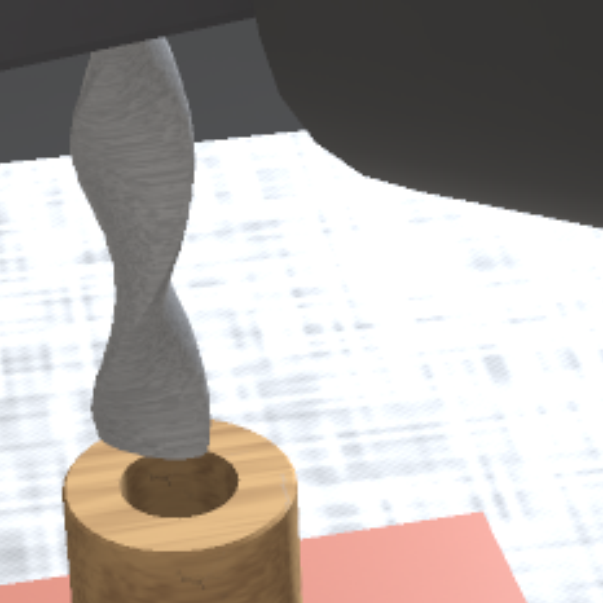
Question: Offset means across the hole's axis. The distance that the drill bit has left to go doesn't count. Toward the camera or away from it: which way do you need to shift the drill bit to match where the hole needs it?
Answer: Away
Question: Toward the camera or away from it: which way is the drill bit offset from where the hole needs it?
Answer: Toward
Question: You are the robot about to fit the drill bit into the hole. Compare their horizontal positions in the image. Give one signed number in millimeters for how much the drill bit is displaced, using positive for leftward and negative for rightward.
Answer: +2.4 mm
